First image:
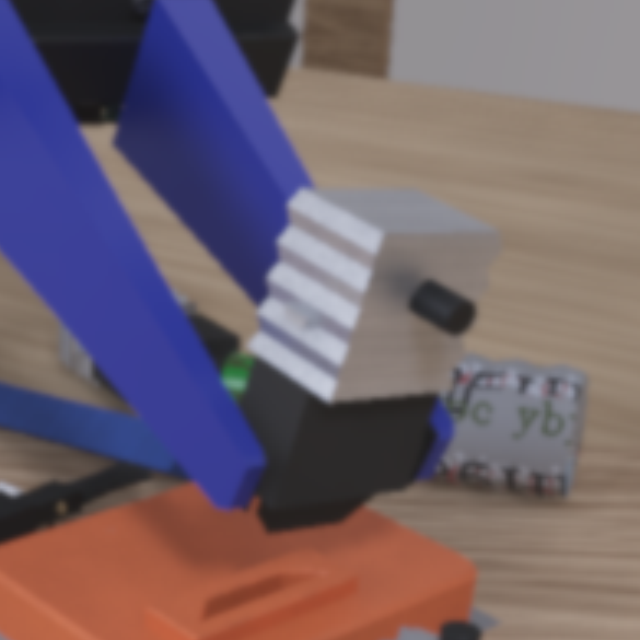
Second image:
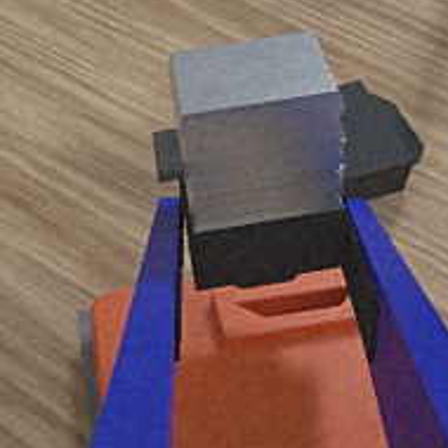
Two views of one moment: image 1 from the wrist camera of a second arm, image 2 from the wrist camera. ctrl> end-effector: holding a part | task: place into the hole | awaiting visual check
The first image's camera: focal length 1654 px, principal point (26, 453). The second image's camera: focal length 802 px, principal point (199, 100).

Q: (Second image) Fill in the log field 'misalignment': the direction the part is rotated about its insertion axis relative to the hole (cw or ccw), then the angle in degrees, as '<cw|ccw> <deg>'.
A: cw 4
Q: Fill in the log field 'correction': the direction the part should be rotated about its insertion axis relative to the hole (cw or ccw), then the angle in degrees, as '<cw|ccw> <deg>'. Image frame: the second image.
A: ccw 4
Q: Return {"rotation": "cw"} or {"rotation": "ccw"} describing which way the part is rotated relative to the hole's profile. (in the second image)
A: {"rotation": "cw"}
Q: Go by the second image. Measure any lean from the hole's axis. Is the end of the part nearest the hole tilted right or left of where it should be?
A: right
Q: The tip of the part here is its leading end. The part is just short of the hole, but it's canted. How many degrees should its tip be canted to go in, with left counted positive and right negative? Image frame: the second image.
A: +9°
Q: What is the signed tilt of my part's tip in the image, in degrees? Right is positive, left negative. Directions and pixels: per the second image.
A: 9°
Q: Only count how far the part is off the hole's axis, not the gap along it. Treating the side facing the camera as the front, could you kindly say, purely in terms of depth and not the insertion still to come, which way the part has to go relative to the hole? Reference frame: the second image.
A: Toward the back
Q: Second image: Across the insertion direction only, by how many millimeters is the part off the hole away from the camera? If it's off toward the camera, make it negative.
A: -3.2 mm
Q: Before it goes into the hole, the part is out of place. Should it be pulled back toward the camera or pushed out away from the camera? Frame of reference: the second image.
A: Pushed out
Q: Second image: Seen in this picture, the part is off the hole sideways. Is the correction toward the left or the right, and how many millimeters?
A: Toward the right, 7.6 mm
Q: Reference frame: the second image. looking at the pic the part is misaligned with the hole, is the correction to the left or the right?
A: to the right
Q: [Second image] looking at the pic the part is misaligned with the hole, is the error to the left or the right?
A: to the left
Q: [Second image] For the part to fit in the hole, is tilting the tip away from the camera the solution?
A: Yes
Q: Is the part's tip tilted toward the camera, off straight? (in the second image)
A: Yes.
